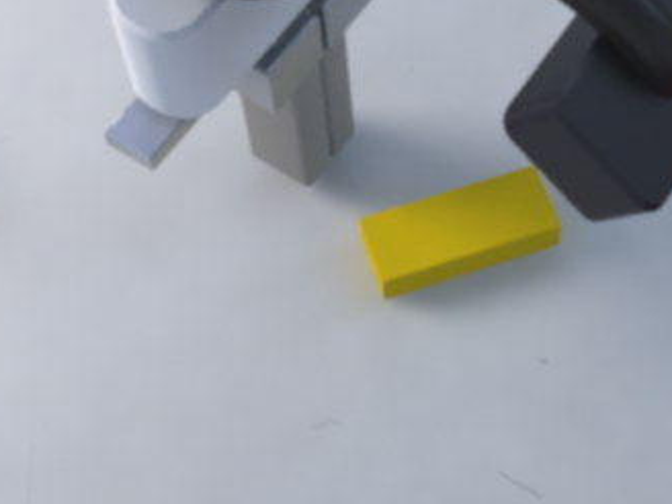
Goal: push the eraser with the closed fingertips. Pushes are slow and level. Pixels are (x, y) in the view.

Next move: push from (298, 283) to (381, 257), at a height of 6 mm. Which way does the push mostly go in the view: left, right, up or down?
right

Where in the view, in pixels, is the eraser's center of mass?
(460, 231)

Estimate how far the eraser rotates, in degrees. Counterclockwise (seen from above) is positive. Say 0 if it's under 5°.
0
